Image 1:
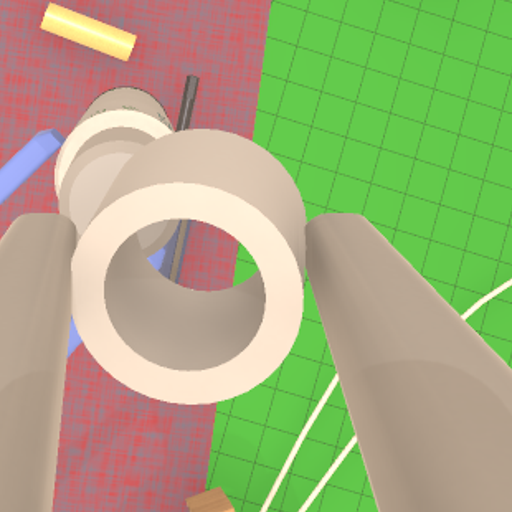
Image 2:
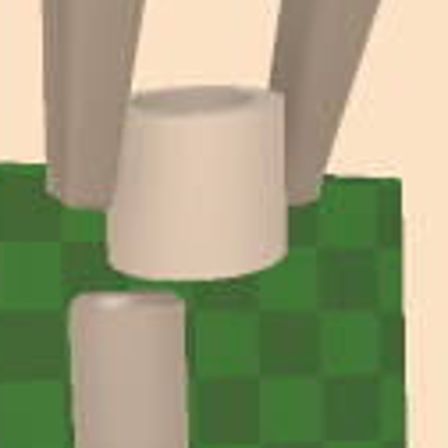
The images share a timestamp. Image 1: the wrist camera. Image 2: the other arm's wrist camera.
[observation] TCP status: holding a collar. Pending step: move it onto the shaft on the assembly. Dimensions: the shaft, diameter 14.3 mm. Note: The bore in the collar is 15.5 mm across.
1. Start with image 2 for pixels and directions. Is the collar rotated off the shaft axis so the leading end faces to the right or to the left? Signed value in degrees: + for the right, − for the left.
+2

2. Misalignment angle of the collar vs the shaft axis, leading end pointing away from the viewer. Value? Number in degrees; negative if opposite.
+14

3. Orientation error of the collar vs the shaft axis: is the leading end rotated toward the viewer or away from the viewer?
Away

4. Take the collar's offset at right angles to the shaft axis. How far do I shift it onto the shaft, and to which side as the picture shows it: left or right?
9 mm to the left

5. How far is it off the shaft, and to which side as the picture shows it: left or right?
9 mm to the right

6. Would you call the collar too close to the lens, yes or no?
No
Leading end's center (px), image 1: (204, 225)
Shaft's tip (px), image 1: (120, 203)
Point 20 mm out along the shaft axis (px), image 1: (118, 230)
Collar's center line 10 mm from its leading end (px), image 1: (195, 258)
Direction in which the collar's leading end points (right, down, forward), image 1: [0.16, -0.22, 0.96]
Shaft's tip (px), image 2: (126, 293)
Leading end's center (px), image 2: (197, 255)
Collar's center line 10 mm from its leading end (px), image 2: (194, 178)
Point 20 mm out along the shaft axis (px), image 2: (124, 129)
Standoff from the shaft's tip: 4 mm
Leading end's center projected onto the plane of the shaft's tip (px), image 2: (197, 289)
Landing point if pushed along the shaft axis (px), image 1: (202, 220)
